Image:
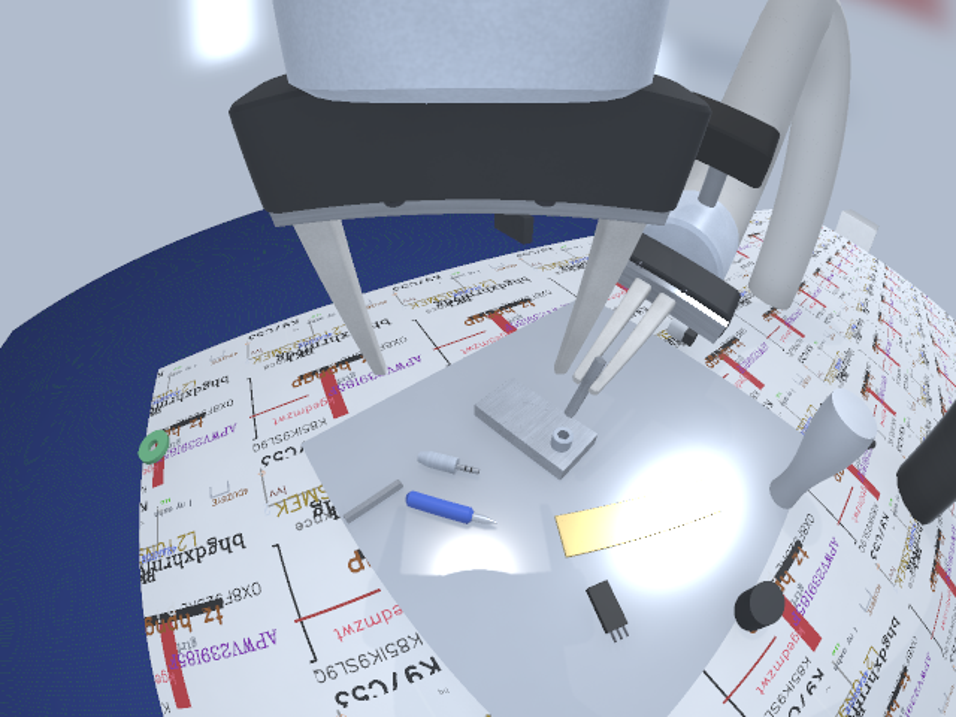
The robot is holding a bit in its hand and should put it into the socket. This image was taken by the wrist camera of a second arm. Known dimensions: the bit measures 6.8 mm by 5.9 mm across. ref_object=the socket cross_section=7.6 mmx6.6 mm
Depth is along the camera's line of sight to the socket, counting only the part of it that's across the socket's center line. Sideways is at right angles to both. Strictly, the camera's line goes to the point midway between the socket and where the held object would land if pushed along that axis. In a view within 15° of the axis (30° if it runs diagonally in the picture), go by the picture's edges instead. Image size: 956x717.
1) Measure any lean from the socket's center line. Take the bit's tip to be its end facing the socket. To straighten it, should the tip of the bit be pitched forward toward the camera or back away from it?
The tip should be pitched back away from the camera.
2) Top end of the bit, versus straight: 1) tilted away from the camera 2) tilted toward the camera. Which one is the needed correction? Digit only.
2
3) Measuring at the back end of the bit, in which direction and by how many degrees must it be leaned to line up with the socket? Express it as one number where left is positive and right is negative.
+13°
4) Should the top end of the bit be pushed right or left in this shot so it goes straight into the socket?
Left.
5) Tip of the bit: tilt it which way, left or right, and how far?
13° to the right
